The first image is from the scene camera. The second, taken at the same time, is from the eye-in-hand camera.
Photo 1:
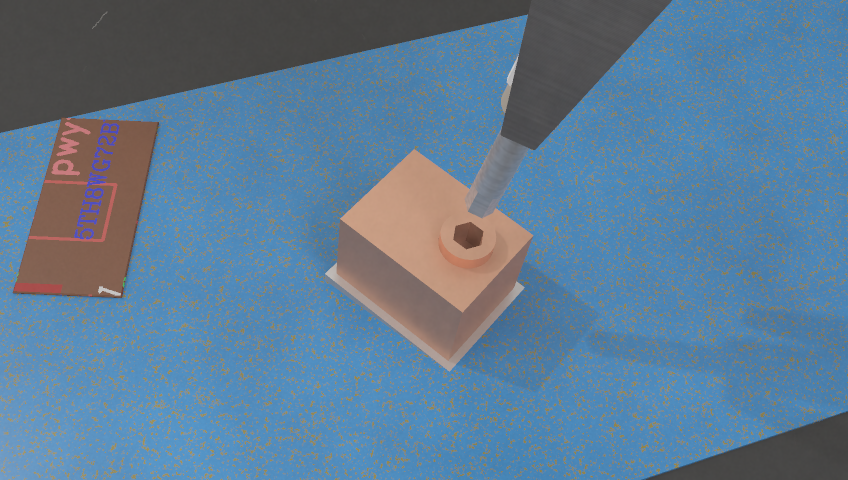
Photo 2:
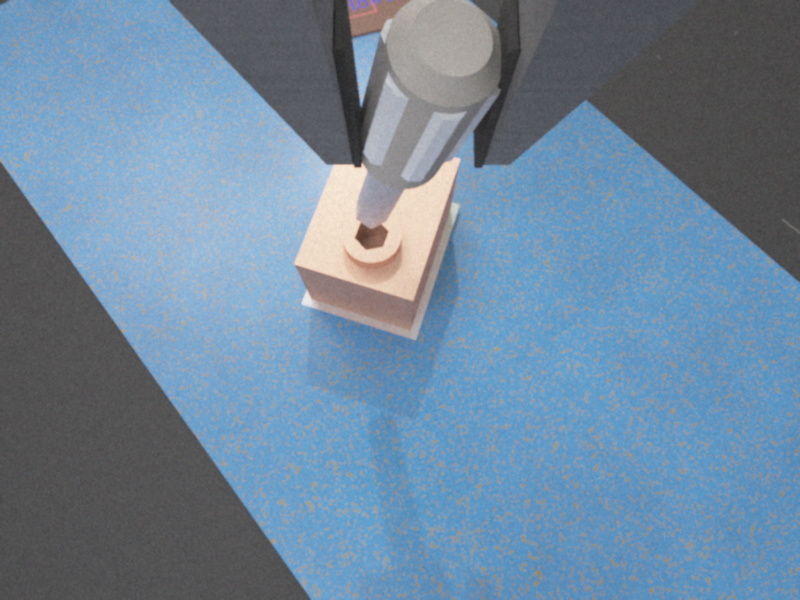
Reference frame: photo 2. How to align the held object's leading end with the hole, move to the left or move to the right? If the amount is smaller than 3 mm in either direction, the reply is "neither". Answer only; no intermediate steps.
neither
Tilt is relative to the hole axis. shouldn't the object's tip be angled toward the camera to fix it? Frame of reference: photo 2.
yes
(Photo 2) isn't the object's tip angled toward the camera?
no
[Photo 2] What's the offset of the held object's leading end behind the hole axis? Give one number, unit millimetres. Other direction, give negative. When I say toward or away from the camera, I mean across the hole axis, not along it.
-0.6
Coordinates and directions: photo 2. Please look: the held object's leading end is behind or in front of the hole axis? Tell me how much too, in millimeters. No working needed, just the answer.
0.6 mm in front
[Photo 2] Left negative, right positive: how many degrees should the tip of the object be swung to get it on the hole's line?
10°
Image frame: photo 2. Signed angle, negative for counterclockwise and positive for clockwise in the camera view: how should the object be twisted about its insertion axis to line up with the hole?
18°
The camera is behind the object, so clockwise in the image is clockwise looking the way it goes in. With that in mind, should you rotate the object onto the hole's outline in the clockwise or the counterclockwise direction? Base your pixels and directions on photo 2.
Rotate it in the clockwise direction.
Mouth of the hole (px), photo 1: (468, 235)
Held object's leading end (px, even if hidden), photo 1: (478, 207)
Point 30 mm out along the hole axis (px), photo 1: (482, 183)
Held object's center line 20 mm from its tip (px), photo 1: (500, 164)
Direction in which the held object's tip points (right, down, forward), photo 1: [-0.29, 0.59, 0.75]
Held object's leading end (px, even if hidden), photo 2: (371, 212)
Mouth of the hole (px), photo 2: (371, 234)
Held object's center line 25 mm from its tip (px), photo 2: (386, 180)
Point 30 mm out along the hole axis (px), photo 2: (366, 186)
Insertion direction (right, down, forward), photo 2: [0.00, 0.30, 0.96]
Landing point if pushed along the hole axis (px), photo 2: (373, 236)
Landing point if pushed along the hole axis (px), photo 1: (470, 234)
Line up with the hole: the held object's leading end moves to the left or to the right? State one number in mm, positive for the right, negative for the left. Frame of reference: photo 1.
-0.6
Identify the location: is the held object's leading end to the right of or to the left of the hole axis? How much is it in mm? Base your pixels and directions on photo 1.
0.6 mm right
